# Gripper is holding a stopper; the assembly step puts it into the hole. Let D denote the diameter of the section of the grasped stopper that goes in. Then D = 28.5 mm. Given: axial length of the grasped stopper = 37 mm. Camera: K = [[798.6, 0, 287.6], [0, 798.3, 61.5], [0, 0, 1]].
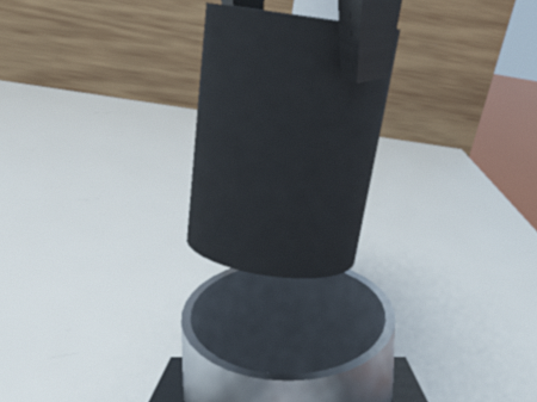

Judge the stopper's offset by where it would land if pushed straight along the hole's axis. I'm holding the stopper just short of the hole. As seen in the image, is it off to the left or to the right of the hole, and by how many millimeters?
To the left, 2.6 mm
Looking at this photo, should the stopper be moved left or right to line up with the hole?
It should be moved right.
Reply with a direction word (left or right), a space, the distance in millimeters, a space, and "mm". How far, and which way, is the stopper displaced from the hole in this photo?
left 2.6 mm
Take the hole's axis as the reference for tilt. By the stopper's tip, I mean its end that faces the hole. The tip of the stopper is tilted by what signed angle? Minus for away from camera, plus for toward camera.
+11.4°
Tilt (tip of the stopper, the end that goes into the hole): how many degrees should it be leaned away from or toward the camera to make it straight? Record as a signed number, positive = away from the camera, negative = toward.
11.4°
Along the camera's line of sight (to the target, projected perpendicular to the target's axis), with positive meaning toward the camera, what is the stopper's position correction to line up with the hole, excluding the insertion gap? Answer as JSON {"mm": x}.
{"mm": 8.4}
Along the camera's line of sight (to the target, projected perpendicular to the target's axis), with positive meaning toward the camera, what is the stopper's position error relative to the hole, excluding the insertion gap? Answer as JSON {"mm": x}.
{"mm": -8.4}
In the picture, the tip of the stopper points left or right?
left
